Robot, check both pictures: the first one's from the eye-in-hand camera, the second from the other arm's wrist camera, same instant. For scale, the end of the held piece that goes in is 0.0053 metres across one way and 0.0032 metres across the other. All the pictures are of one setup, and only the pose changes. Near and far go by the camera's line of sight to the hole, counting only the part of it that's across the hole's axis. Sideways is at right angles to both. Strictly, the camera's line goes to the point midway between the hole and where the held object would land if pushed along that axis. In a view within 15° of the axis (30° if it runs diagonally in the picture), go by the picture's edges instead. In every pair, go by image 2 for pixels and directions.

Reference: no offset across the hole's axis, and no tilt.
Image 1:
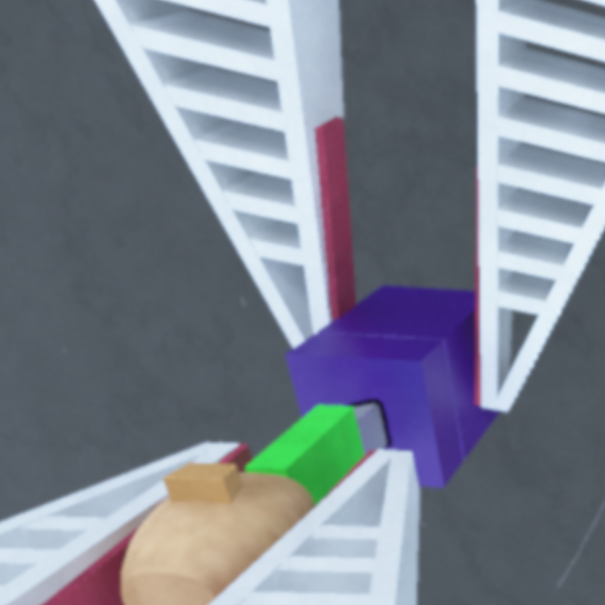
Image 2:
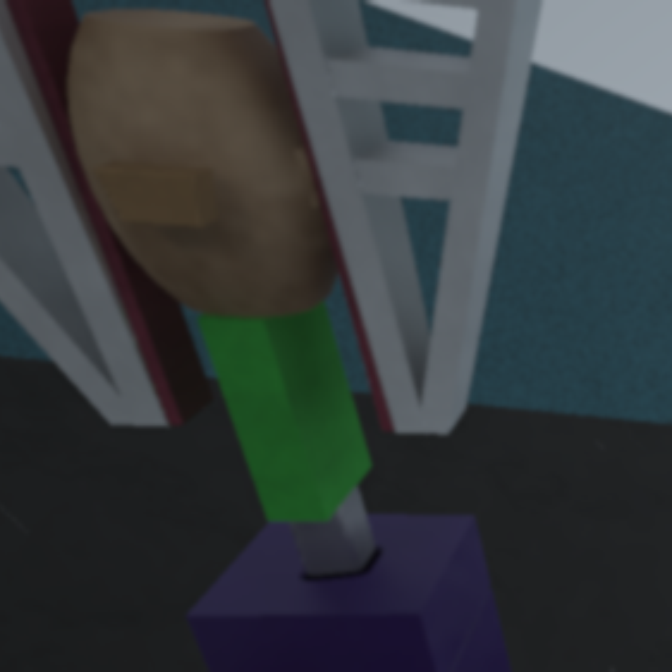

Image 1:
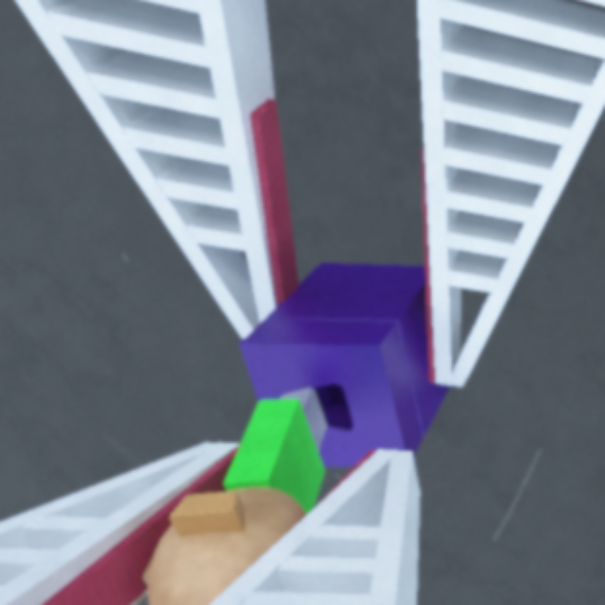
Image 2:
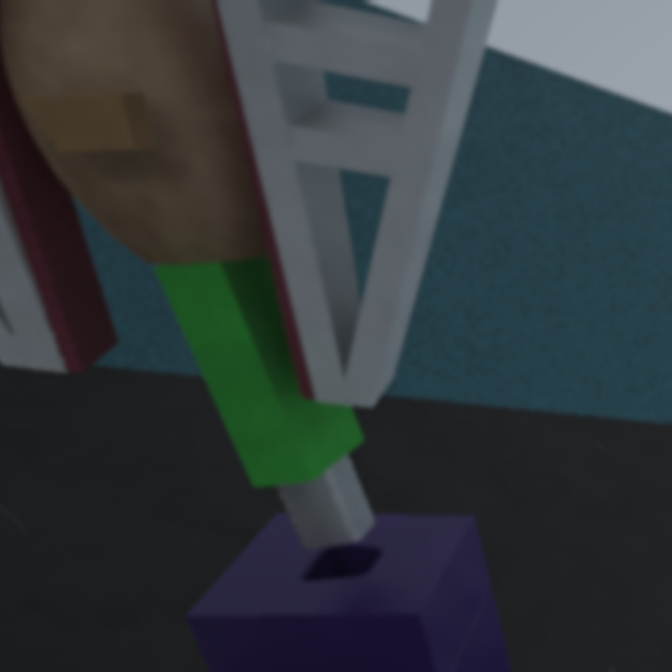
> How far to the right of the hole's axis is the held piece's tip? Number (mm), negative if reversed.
+0.4
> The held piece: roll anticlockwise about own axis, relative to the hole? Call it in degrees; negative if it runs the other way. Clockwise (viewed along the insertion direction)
0
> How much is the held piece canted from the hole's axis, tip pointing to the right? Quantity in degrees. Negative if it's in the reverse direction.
+5
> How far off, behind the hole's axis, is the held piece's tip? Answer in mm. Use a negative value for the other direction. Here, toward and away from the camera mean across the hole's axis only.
-1.9
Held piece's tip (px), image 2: (342, 534)
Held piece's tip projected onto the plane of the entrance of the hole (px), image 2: (354, 571)

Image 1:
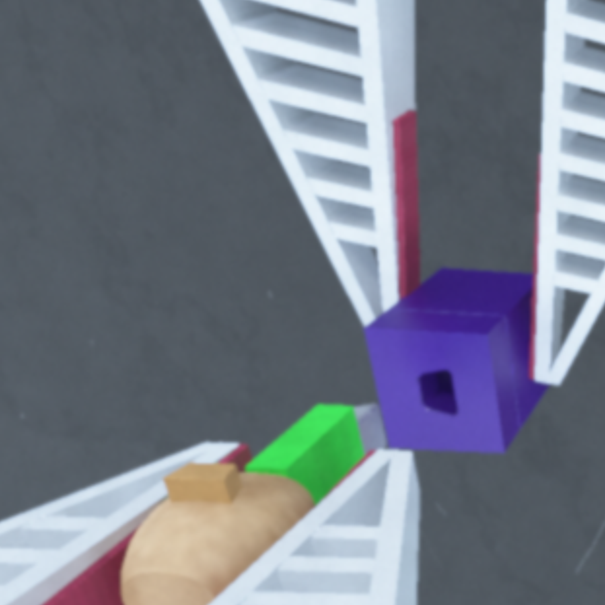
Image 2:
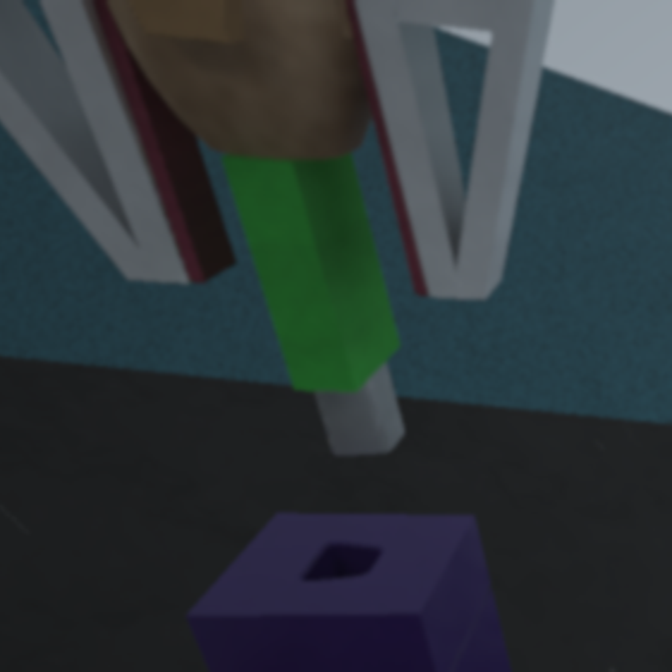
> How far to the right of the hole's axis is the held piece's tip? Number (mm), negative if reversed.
+3.6
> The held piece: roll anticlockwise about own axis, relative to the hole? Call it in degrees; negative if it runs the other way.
0
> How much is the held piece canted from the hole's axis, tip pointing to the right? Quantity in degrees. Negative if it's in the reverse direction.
0
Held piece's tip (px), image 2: (371, 442)
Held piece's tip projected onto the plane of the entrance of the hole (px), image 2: (405, 561)

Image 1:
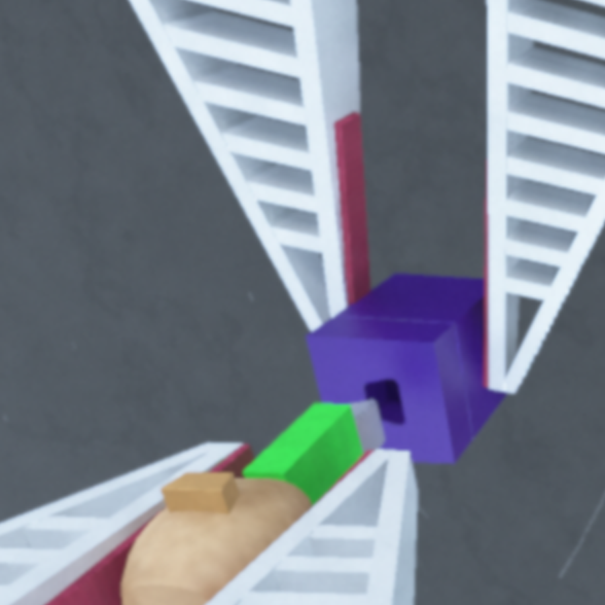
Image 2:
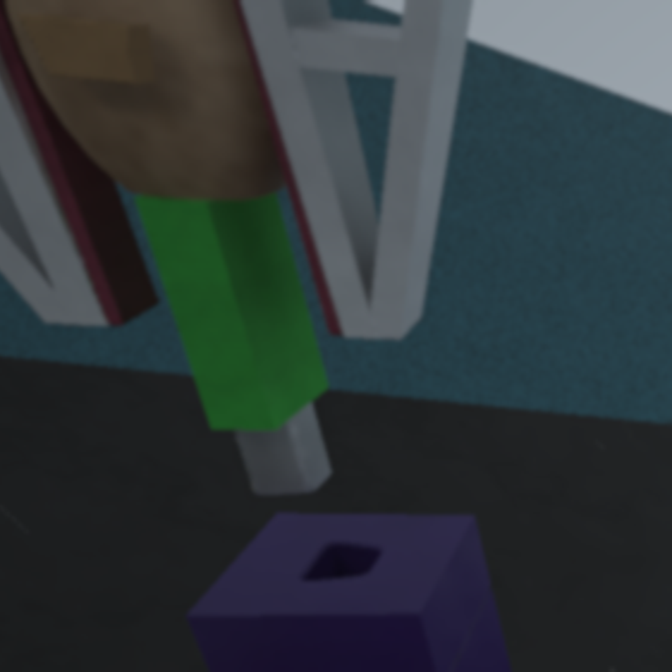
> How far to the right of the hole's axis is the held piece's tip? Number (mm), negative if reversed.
-1.3
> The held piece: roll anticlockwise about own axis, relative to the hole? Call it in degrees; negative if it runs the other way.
0
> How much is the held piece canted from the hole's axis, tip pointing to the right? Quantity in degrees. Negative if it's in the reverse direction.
-1
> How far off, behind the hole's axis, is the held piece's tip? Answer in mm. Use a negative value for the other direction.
-0.4
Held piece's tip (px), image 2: (296, 482)
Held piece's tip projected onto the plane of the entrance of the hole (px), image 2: (324, 566)

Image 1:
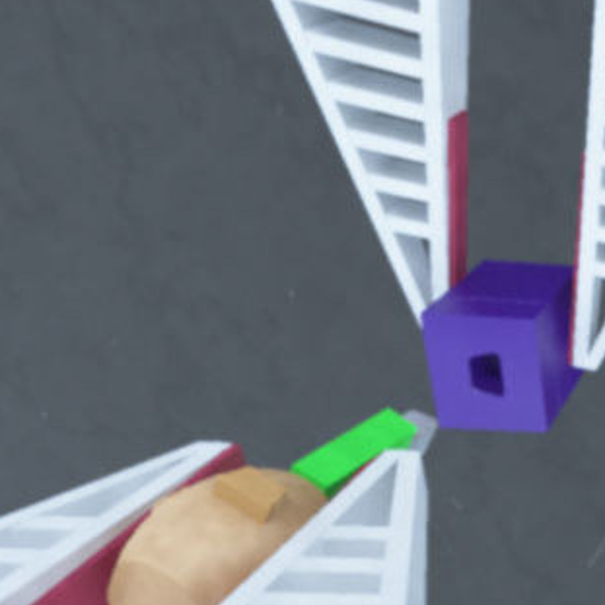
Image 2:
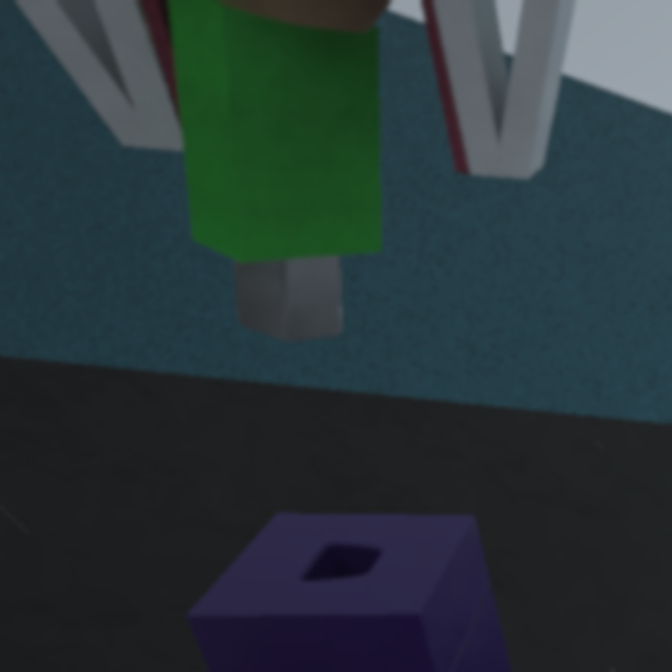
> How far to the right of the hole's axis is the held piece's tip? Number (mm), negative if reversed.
+1.3
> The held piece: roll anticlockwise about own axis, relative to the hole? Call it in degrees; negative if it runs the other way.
-31
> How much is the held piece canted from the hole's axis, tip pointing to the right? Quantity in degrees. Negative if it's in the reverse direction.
-11
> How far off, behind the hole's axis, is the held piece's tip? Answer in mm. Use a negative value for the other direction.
-1.0
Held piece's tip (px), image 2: (296, 328)
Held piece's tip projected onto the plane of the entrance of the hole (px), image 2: (368, 563)

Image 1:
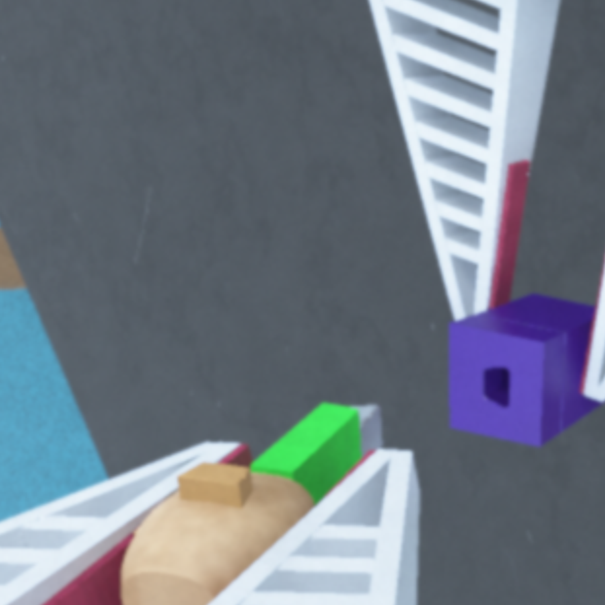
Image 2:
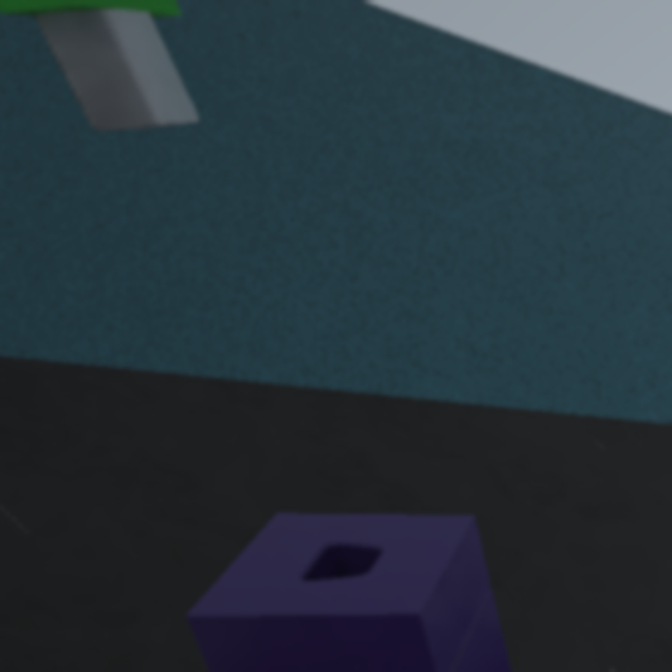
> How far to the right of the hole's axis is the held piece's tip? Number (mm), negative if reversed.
-2.4
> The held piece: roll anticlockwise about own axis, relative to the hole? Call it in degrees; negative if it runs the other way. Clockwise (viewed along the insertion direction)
-3
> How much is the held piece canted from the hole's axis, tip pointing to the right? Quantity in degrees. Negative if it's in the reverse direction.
+8
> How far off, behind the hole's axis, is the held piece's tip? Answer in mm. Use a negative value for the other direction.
-3.2
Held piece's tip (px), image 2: (153, 126)
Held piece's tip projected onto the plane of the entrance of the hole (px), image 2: (310, 586)
